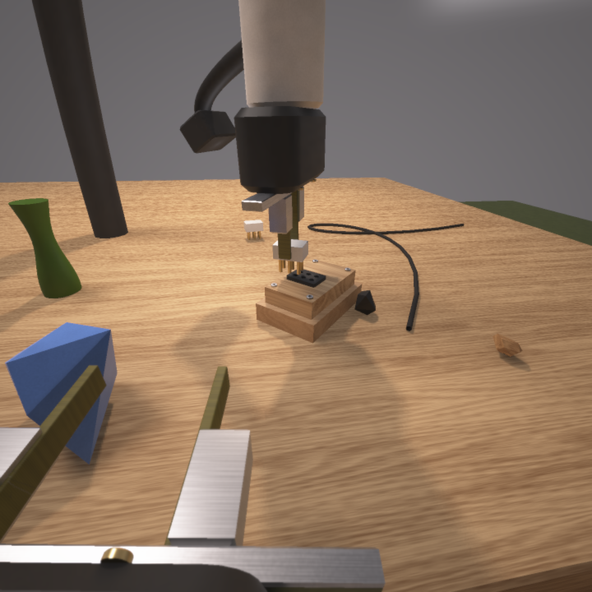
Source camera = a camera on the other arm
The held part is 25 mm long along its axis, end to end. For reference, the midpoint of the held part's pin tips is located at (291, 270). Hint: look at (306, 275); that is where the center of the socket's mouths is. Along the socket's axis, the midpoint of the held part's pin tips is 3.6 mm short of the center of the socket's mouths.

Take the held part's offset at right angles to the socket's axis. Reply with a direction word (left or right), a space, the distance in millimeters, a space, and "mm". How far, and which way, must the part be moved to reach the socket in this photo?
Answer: right 12.8 mm
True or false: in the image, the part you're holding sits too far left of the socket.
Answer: True
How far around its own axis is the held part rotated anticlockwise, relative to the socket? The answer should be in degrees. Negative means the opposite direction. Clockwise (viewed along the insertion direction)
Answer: +17
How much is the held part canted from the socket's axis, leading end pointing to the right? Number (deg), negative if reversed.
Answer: +2
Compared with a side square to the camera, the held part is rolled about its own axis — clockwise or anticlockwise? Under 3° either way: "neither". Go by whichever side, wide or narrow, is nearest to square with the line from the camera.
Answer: Clockwise
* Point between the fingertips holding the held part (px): (289, 254)
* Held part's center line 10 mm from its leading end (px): (291, 259)
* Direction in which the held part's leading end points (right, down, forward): [0.02, 0.87, 0.49]
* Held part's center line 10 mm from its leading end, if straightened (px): (291, 259)
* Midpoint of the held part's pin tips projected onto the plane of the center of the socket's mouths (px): (291, 274)
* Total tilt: 2°
